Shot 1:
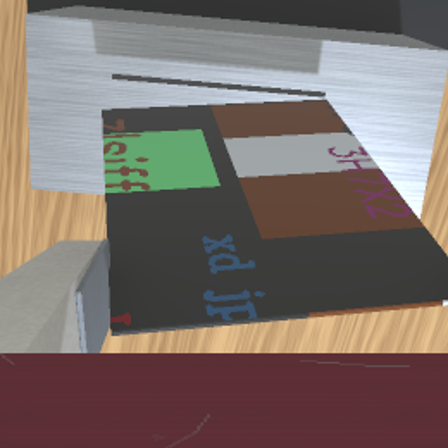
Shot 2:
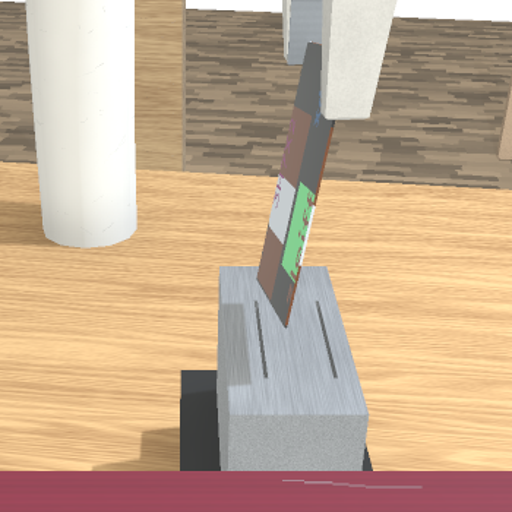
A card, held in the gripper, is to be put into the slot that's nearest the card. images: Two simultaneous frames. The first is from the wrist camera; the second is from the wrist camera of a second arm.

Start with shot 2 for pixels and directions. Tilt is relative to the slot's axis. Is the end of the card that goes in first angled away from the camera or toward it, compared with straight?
toward
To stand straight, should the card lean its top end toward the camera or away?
toward
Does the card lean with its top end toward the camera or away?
away
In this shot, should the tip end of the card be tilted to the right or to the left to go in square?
It should be tilted to the right.
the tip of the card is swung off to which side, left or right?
left
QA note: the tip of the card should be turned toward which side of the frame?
Right
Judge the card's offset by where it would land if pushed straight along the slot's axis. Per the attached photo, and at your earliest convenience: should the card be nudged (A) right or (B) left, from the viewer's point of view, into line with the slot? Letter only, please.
B
